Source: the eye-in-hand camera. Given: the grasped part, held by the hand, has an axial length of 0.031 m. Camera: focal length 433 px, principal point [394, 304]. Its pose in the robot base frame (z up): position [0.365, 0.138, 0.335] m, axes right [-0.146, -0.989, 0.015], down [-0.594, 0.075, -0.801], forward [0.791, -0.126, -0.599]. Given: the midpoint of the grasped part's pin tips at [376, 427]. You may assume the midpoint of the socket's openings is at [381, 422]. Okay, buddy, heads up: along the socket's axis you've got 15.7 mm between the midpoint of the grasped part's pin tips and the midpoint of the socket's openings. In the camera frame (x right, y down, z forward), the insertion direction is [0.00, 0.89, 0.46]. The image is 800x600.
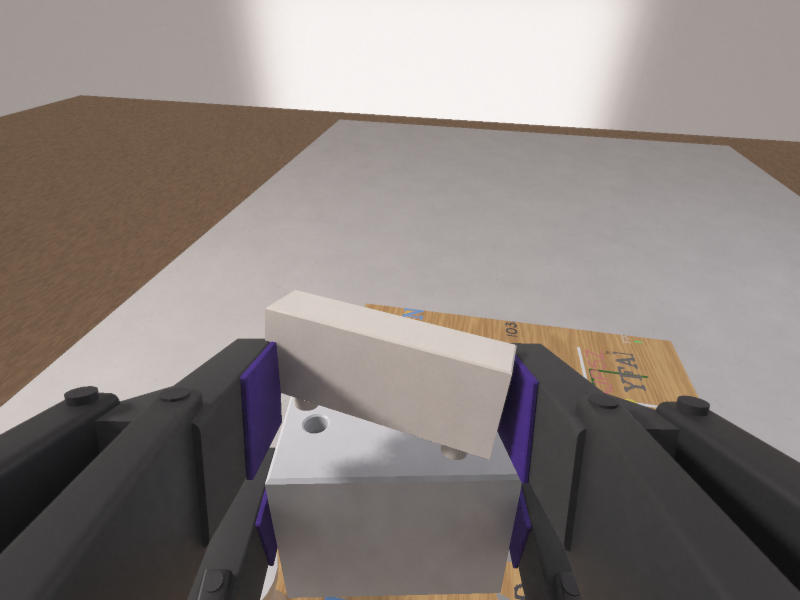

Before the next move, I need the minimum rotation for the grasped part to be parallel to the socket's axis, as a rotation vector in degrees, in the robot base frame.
[-7, -3, 1]
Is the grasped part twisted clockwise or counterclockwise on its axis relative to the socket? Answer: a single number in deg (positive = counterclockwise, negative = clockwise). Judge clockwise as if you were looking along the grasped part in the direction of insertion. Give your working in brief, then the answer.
Across its leading end, its midline runs from [296, 401] to [466, 456]
Matched to the socket, that would run from [284, 420] to [466, 434]
So it's rolled about 20° clockwise
Answer: -20
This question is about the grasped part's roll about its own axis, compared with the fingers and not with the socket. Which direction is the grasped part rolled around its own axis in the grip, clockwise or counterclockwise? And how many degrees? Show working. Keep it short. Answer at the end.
Across its leading end, its midline runs from [296, 401] to [466, 456]
Square in the fingers, that would run from [284, 419] to [466, 435]
So it's rolled about 19° clockwise
Answer: 19° clockwise
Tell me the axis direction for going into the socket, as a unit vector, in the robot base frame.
[-0.16, 0.01, -0.99]
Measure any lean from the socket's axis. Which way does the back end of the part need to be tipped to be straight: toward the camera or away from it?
The back end needs to be tipped toward the camera.
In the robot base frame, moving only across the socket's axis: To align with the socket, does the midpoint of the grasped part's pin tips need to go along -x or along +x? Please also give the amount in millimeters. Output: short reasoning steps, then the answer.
Move right ≈ 1.4 mm, along [-0.10, -1.00, 0.01]
Move to the far side ≈ 18.8 mm, along [0.98, -0.10, -0.16]
x: 1.4 × -0.1 + 18.8 × 0.98 = 18.3 mm
Answer: 18.3 mm +x
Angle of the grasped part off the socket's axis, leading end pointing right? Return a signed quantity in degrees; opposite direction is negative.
-7
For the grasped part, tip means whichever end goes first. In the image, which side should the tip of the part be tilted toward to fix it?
Right
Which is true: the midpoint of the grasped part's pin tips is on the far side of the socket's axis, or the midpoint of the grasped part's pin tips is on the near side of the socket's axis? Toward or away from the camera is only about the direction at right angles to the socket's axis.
near side
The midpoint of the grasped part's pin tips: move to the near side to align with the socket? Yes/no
no
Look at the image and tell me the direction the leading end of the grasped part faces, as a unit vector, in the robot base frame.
[-0.21, 0.13, -0.97]
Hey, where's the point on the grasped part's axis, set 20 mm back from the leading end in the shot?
[384, 363]
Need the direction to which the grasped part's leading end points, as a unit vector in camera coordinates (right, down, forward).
[-0.12, 0.91, 0.40]
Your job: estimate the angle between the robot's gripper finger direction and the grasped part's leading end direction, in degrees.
79
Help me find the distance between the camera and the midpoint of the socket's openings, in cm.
14.6 cm
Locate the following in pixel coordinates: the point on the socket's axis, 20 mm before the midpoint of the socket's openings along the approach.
[380, 372]
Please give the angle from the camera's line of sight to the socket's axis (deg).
47
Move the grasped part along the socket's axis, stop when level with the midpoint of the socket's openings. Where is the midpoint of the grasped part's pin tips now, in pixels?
[377, 468]
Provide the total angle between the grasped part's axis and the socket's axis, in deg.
8
